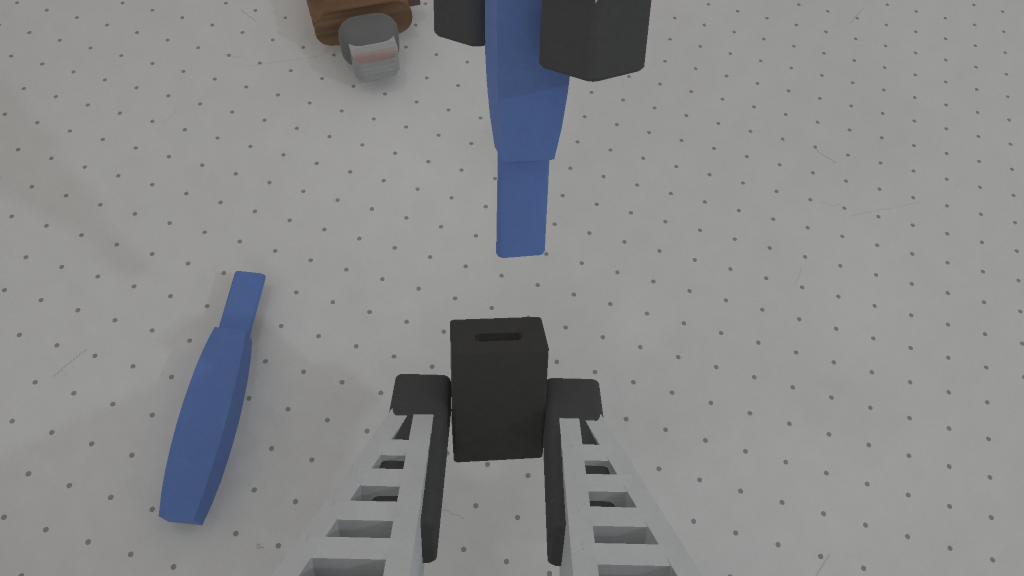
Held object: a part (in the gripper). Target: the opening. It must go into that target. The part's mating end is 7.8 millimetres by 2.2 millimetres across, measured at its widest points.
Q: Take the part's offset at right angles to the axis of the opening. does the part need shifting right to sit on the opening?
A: no
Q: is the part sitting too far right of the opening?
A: yes
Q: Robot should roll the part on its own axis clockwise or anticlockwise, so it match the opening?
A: clockwise
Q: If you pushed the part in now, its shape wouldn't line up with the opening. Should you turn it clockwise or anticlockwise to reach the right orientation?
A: Turn it clockwise.
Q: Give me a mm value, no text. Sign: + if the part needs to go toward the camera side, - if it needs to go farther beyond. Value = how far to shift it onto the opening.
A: -4.6
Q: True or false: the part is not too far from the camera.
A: True
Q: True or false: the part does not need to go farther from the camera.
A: False
